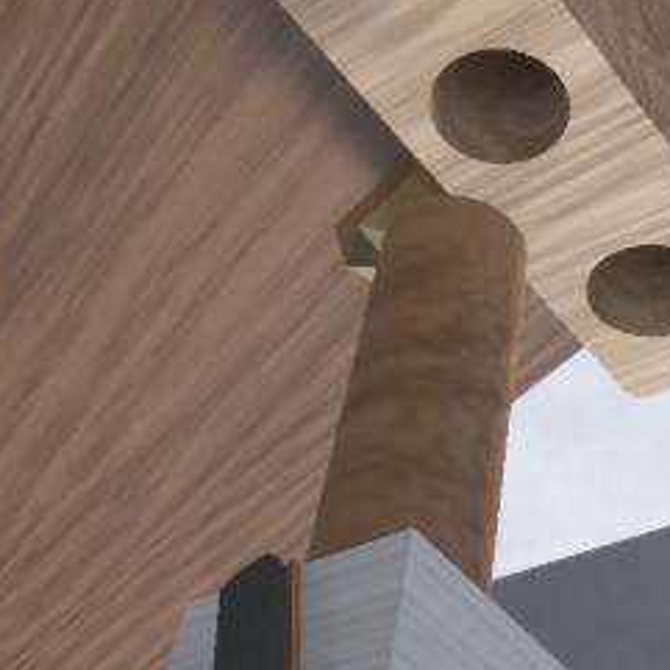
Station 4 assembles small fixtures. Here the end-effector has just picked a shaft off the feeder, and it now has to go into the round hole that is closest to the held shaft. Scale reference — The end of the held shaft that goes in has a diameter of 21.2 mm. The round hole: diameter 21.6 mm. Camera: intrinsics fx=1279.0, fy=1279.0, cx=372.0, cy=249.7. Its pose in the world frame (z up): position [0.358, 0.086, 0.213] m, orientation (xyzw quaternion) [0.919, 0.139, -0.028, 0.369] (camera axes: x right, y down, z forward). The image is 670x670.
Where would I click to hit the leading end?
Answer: (454,251)
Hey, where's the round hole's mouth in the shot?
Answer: (498,108)
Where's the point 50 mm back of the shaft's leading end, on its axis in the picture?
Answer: (404,536)
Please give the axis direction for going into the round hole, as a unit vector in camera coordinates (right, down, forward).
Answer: [0.15, -0.67, 0.73]
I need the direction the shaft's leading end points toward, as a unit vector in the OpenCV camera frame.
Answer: [0.16, -0.66, 0.73]
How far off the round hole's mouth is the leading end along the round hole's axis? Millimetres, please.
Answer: 22 mm
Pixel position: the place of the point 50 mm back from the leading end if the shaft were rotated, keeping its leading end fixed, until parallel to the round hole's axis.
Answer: (408,539)
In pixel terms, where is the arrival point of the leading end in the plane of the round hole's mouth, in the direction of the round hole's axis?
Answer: (469,155)
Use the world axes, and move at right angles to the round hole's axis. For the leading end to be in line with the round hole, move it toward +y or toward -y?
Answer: +y
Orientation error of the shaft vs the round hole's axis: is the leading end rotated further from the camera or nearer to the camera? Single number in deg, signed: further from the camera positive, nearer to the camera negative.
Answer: 1
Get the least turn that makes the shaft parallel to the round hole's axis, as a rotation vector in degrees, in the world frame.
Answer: [0, 1, 0]
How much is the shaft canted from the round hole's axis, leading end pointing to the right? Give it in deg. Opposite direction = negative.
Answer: 1
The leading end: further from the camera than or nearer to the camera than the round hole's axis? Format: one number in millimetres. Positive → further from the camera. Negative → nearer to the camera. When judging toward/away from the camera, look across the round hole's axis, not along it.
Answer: 10
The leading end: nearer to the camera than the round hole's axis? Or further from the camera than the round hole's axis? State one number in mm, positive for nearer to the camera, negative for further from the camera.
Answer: -10
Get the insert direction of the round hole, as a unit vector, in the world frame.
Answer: [0.00, 0.00, -1.00]
